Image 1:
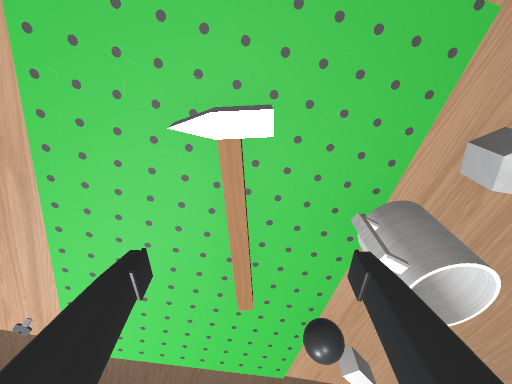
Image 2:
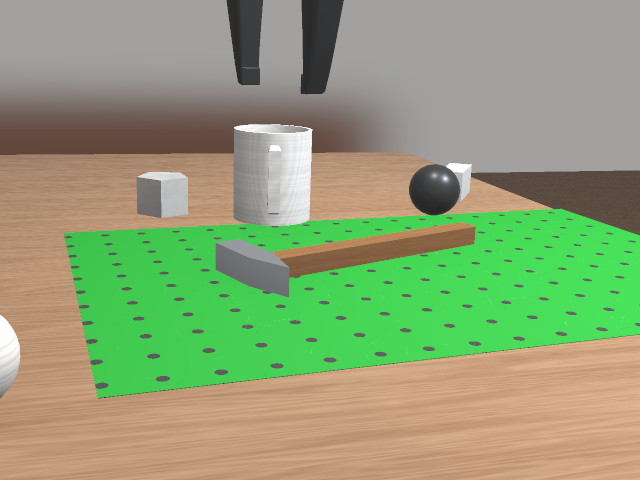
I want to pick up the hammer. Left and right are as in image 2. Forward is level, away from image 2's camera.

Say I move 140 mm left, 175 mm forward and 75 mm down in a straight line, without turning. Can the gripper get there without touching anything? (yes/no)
yes
